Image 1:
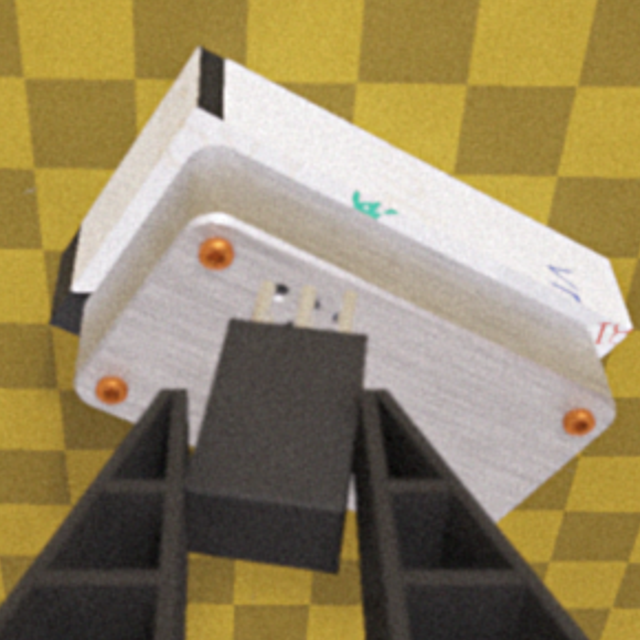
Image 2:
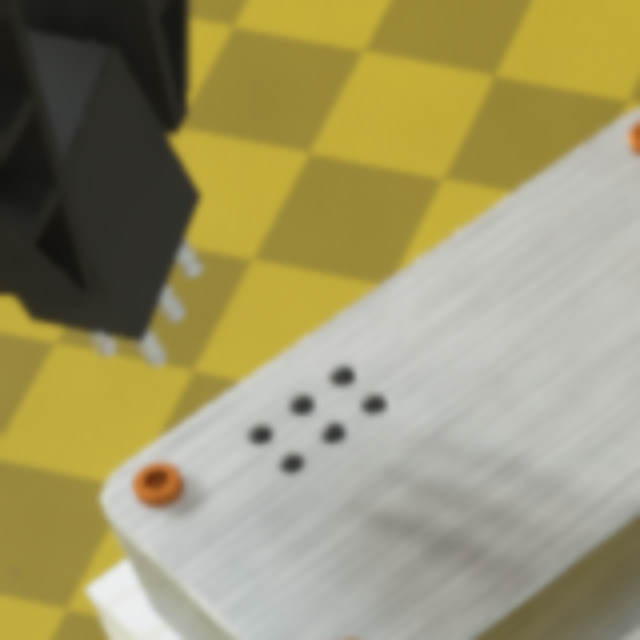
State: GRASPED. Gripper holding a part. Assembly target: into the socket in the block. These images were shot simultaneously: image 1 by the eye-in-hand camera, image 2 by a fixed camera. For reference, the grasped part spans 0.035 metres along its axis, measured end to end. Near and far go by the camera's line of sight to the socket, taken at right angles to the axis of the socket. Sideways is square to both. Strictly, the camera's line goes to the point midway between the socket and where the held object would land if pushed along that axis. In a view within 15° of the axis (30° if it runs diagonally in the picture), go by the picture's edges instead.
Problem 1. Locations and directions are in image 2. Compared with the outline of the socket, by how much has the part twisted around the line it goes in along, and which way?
Anticlockwise, 31.2°.
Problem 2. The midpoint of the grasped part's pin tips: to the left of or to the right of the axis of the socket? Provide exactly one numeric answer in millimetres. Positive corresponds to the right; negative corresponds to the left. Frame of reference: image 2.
-11
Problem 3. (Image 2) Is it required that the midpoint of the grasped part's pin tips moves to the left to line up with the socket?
no
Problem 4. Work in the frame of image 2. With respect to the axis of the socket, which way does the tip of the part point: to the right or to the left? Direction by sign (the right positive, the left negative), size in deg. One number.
+5.4
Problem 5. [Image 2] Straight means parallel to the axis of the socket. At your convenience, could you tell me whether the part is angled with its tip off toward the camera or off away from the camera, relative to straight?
Away
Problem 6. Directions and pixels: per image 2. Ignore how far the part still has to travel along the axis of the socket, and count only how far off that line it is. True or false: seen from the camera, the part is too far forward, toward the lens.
False
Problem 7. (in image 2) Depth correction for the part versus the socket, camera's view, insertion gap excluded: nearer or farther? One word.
nearer
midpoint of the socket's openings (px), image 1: (300,317)
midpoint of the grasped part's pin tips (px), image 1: (307,306)
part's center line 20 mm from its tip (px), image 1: (283,426)
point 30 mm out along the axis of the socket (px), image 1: (309,484)
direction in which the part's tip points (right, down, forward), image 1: [0.17, -0.64, 0.74]
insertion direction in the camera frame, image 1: [0.00, -0.64, 0.77]
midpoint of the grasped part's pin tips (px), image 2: (149,307)
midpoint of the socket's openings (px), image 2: (318,418)
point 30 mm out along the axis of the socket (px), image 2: (243,218)
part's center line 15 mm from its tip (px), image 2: (97,227)
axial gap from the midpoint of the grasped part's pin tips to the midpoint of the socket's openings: 13 mm
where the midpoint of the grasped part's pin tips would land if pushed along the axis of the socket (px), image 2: (185,393)
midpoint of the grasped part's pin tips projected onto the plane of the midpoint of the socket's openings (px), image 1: (303,238)
